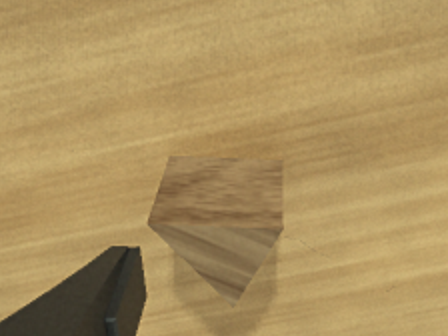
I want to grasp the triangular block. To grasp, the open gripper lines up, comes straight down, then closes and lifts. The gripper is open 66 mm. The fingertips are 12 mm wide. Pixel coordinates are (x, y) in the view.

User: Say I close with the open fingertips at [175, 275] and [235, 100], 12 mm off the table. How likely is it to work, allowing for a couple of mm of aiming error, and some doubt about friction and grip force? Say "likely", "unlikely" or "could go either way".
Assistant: likely
